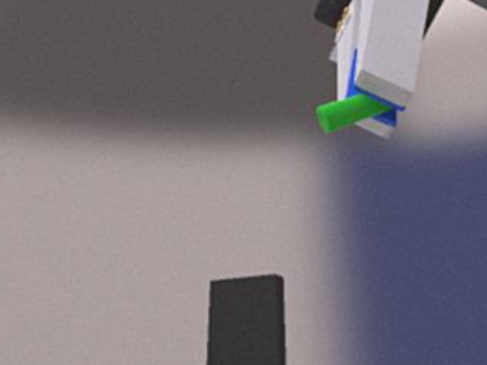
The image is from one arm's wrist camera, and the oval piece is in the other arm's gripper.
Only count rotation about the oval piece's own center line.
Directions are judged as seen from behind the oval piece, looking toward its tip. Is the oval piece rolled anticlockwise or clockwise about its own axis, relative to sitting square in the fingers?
anticlockwise
